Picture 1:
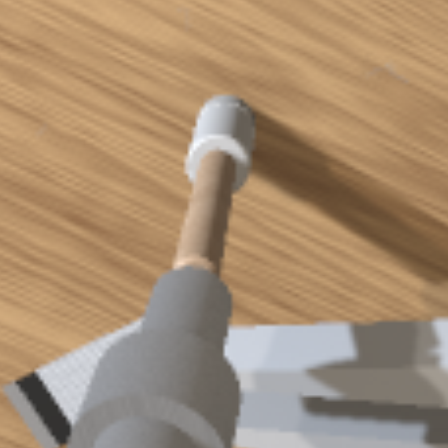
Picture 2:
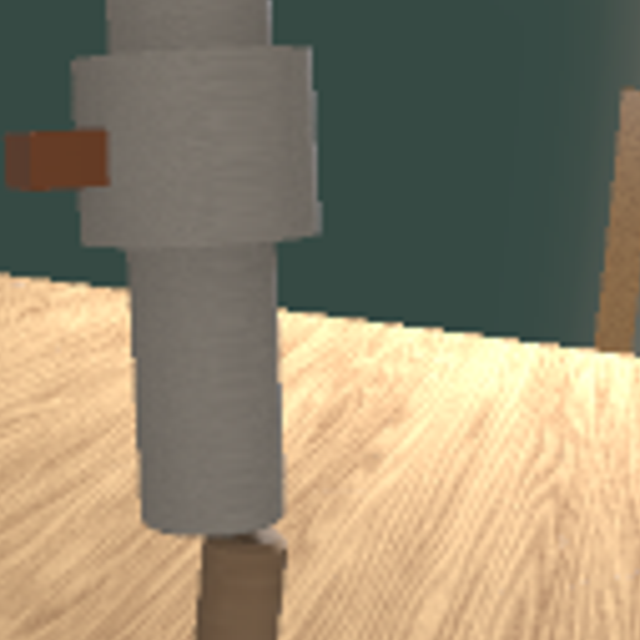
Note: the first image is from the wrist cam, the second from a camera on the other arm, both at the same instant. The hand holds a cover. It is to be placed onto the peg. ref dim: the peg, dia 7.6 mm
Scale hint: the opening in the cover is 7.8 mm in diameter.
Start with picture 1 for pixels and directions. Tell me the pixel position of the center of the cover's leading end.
[192, 302]

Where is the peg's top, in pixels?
[194, 280]

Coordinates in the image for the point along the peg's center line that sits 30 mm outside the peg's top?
[177, 367]

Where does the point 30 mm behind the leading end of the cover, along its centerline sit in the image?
[160, 415]

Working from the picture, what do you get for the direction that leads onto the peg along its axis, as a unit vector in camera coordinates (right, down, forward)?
[0.02, -0.38, 0.93]

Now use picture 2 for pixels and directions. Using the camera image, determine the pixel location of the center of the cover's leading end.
[213, 518]

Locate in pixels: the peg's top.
[246, 532]

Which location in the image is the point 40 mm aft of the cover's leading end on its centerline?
[191, 57]

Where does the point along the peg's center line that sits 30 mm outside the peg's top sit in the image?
[277, 193]

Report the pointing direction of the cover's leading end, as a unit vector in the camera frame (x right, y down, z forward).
[0.05, 0.99, 0.13]

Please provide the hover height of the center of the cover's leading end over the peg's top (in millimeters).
1.1 mm

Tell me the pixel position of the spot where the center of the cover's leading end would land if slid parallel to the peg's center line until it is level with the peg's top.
[212, 530]

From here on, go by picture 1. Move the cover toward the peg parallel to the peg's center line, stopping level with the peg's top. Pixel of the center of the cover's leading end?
[192, 299]

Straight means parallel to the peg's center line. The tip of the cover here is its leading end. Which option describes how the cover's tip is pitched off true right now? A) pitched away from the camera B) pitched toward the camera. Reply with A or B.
B

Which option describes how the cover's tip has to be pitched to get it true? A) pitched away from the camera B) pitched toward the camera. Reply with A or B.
A

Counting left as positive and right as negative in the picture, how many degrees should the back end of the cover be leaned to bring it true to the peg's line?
-2°

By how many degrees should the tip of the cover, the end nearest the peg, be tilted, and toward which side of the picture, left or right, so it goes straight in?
2° to the left

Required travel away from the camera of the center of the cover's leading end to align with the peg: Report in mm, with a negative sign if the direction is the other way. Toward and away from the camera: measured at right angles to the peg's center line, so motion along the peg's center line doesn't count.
-3.1

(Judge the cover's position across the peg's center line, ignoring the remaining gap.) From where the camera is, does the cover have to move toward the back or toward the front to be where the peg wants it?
front

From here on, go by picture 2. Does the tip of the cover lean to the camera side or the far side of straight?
It leans to the camera side, by 2°.

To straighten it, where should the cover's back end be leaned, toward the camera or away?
It should be leaned toward the camera.
